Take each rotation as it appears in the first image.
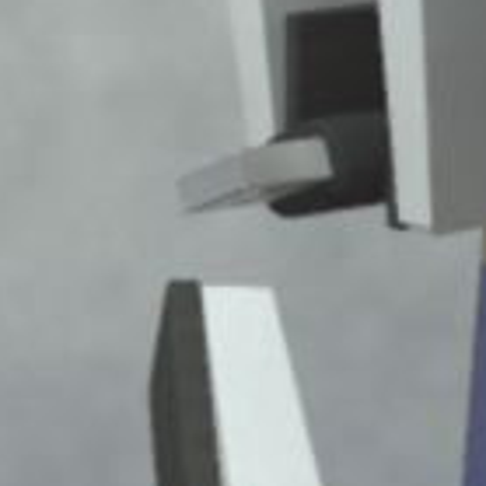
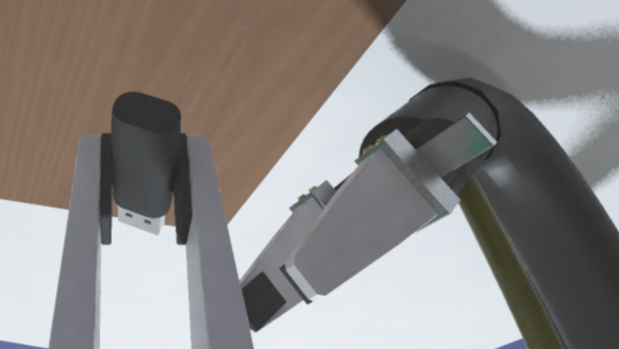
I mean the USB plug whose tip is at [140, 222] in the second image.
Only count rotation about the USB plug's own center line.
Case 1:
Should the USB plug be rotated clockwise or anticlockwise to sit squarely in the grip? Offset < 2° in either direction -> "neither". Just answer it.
clockwise
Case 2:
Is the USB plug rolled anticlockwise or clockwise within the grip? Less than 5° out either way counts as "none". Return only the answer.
anticlockwise
